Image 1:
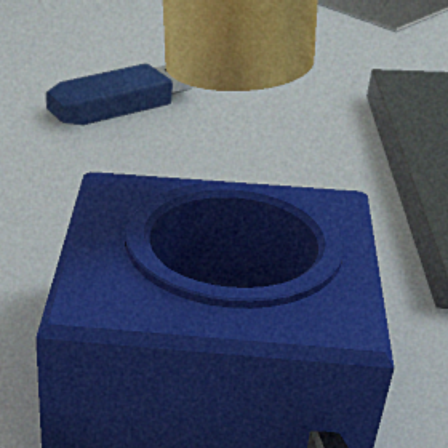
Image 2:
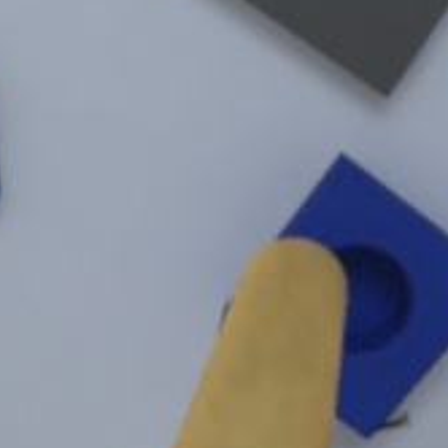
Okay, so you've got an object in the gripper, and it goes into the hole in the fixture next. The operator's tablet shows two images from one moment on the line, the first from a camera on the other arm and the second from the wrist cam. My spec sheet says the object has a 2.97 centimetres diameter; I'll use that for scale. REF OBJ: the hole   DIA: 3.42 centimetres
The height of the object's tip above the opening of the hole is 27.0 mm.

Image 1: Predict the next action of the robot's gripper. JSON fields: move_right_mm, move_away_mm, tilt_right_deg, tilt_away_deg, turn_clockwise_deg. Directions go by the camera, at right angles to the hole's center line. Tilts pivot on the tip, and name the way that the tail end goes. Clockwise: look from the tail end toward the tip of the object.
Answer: {"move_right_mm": 2.5, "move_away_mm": -21.6, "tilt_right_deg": 5, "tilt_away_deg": -1, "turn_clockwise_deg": 0}
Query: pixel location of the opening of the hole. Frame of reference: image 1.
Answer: (234, 235)
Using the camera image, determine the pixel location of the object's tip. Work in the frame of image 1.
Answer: (239, 61)
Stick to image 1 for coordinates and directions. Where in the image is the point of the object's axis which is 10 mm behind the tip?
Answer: (239, 11)
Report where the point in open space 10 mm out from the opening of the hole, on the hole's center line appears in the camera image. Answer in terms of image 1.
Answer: (238, 191)
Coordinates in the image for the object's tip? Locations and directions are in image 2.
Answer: (293, 290)
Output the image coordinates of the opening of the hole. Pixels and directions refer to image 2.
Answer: (355, 302)
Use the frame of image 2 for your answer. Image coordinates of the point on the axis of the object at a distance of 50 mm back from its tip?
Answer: (275, 361)
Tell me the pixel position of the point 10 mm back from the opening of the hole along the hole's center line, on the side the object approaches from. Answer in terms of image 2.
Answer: (356, 312)
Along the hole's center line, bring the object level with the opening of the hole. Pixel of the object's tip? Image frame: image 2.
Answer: (294, 266)
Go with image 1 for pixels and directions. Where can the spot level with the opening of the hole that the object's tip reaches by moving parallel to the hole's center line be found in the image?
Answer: (227, 181)
